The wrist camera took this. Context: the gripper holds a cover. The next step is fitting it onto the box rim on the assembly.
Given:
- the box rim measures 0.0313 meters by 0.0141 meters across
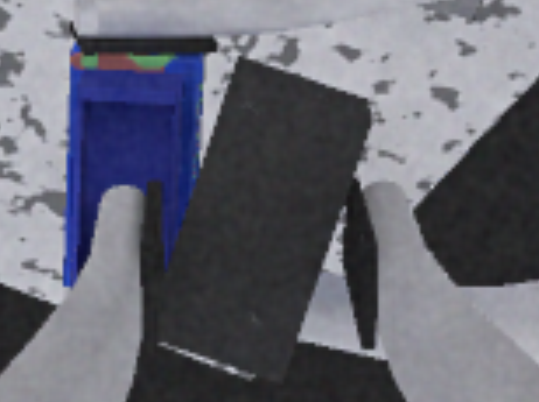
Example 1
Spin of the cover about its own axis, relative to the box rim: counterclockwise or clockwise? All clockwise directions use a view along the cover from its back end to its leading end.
Clockwise
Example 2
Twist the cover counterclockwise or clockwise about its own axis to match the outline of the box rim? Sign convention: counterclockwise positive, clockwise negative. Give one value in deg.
15
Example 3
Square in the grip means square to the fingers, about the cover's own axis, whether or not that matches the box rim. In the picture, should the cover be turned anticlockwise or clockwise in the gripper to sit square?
anticlockwise
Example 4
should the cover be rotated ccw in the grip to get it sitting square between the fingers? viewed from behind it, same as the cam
yes
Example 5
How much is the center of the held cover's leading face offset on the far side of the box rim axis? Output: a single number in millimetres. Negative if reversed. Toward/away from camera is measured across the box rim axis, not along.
-2.5
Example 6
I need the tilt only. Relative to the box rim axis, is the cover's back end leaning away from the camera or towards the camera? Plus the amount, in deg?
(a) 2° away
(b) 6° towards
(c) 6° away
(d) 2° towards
b
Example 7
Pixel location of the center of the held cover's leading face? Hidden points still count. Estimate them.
(260, 199)
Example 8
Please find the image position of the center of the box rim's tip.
(124, 199)
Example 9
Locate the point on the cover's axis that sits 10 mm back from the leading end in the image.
(258, 220)
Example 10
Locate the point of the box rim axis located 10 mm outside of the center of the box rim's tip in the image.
(118, 228)
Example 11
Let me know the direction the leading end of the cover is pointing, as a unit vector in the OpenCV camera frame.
[0.06, -0.07, 1.00]
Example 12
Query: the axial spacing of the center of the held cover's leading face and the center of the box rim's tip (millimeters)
2.3 mm
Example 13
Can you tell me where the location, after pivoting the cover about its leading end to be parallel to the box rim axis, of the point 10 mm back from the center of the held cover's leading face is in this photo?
(262, 228)
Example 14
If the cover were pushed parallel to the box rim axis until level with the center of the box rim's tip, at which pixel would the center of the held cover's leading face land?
(260, 192)
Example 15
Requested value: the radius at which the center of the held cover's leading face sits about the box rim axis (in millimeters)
18.6 mm
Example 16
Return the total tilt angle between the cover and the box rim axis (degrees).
7°
